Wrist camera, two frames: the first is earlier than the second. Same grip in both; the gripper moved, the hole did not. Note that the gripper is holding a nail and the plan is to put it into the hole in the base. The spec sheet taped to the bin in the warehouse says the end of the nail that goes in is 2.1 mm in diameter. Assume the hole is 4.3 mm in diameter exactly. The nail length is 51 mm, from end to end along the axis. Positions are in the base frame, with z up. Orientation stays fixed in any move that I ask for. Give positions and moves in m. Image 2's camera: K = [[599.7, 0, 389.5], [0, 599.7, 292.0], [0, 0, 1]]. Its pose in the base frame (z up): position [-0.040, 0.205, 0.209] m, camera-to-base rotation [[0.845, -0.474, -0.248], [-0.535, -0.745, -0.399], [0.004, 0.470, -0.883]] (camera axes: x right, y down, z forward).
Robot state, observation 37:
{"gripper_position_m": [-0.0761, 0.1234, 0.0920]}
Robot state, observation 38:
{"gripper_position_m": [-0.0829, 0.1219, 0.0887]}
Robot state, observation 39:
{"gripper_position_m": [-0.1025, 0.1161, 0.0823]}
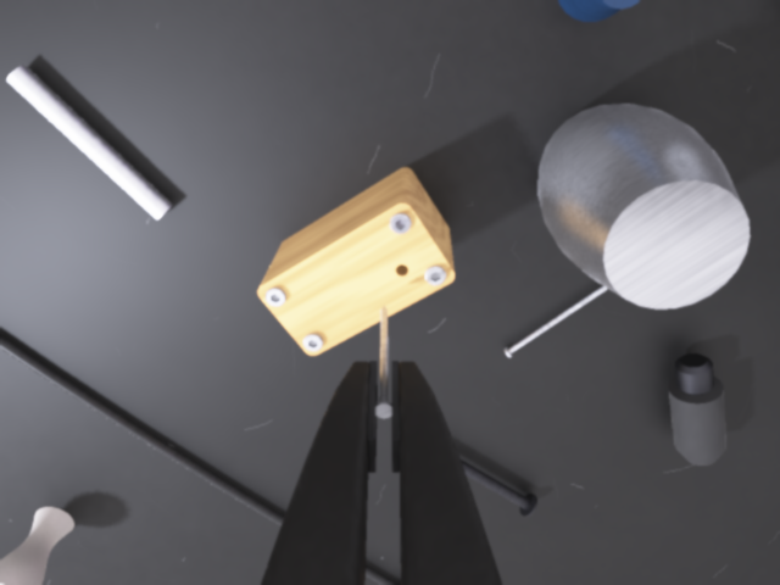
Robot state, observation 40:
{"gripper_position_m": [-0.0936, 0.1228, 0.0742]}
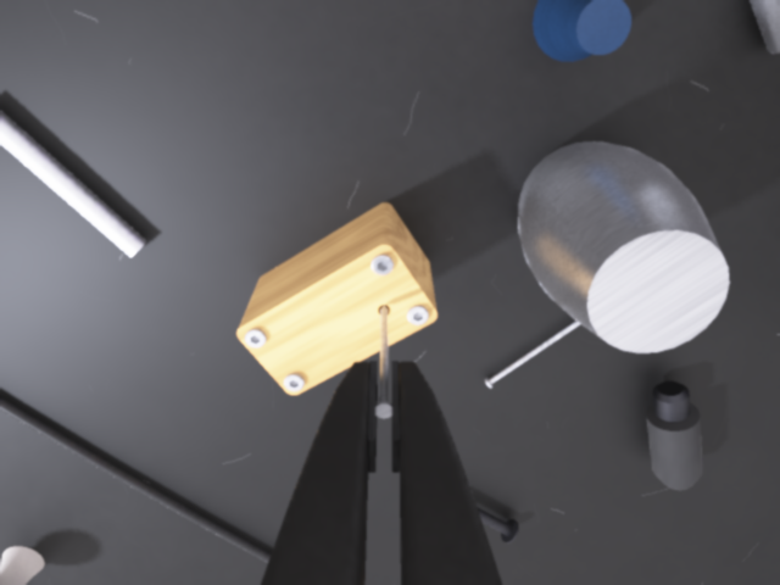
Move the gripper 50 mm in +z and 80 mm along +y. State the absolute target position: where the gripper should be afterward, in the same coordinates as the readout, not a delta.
[-0.0936, 0.2028, 0.1242]
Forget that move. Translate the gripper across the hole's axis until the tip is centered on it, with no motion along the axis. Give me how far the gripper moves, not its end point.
[-0.0011, -0.0017, 0.0000]
